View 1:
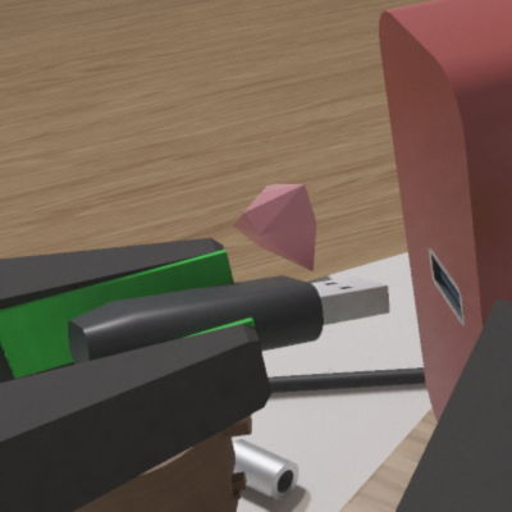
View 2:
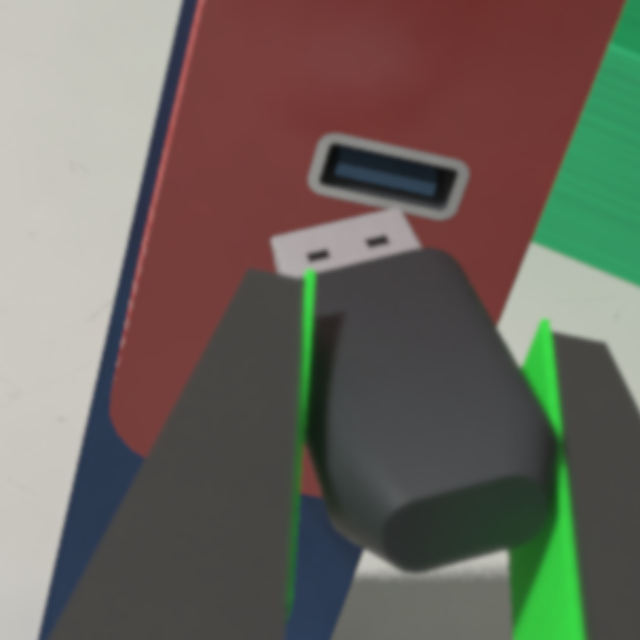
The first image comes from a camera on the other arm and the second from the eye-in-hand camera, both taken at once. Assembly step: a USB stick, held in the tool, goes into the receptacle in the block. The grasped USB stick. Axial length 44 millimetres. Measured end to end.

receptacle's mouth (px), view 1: [446, 286]
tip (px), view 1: [371, 294]
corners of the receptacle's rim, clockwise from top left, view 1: [431, 252], [459, 293], [462, 321], [434, 278]
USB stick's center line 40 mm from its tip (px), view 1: [107, 340]
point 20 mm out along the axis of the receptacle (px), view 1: [323, 323]
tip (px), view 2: [339, 243]
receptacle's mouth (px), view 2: [388, 177]
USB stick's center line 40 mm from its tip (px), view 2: [451, 492]
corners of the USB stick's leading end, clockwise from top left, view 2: [270, 236], [399, 205], [407, 249], [278, 280]
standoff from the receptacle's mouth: 0.0111 m
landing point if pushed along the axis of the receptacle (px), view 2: [343, 171]
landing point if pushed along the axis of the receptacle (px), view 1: [437, 274]

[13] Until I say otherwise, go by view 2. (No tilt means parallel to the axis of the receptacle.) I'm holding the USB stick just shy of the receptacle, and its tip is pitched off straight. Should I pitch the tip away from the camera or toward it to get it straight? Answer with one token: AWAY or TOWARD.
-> TOWARD

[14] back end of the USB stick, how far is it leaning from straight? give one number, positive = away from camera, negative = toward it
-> -12°

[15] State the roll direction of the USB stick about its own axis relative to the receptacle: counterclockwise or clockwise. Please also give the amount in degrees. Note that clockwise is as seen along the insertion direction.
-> counterclockwise, 22°

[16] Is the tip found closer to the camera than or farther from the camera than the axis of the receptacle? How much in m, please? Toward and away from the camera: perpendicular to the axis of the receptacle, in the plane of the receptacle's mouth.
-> closer, 0.0005 m

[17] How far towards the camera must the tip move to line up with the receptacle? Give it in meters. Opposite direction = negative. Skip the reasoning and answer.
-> -0.0005

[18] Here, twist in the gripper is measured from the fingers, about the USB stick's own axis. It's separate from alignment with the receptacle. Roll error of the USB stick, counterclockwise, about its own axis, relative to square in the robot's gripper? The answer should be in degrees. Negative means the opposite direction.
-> 24

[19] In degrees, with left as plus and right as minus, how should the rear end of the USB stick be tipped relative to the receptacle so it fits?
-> +13°

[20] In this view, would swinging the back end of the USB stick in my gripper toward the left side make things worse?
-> No
